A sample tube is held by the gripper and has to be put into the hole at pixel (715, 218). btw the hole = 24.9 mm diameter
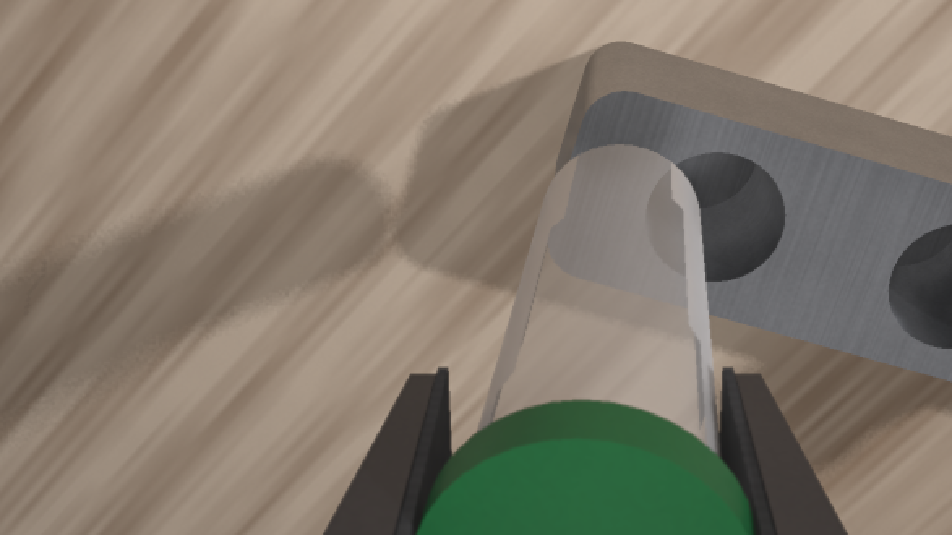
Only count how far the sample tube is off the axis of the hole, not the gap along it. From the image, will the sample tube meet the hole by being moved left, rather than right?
No

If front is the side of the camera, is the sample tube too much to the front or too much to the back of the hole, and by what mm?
Too much to the front, 13.2 mm.

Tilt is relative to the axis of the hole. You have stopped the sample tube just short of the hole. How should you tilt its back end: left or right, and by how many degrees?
Right, 3°
